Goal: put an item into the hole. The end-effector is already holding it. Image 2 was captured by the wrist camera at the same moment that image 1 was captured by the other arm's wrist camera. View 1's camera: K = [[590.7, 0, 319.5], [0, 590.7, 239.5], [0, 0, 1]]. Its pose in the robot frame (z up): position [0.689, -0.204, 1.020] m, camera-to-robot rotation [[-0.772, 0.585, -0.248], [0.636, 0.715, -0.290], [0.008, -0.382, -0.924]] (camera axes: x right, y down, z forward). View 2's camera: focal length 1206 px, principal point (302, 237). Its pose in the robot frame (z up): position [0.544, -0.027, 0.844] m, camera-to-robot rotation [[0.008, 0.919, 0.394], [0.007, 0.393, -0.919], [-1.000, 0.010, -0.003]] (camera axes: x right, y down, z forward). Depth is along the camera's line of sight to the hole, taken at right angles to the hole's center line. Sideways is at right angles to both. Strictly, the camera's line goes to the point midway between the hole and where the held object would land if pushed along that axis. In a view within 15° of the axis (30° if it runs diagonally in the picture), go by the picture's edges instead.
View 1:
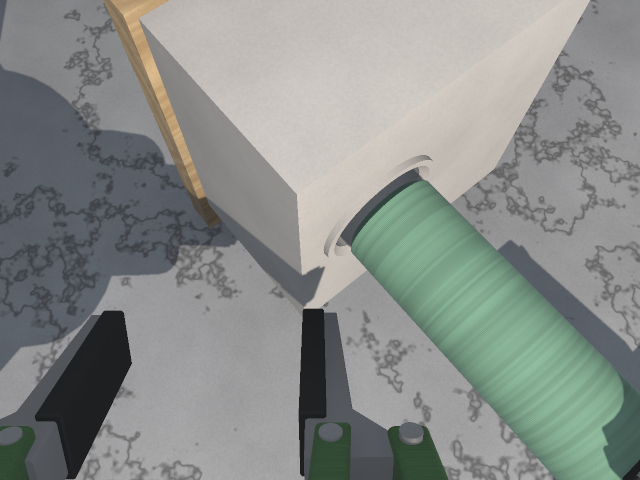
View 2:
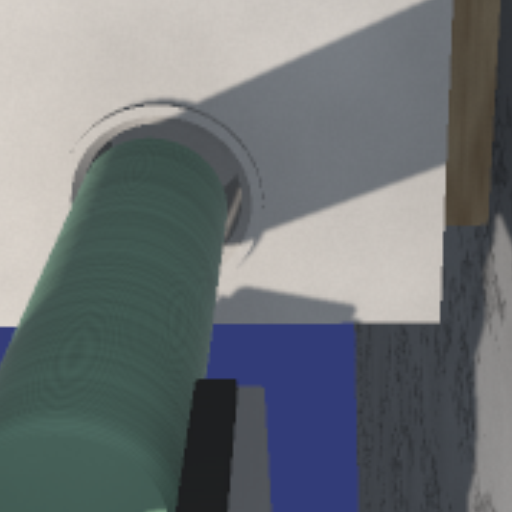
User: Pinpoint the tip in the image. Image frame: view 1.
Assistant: (385, 213)

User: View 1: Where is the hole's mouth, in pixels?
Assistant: (382, 212)

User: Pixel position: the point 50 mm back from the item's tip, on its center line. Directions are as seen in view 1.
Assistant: (517, 352)

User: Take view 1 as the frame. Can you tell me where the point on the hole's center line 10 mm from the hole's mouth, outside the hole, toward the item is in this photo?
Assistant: (406, 238)

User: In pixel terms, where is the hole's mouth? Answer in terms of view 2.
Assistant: (161, 203)

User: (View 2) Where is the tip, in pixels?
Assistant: (154, 204)

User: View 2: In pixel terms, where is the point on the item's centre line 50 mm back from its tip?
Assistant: (120, 323)

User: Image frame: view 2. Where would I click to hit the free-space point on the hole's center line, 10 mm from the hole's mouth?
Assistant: (156, 222)

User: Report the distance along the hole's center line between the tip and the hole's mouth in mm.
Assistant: 1.0 mm

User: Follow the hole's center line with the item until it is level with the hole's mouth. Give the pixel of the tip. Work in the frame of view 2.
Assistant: (154, 203)

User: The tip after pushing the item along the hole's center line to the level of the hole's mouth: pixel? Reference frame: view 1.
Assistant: (383, 210)
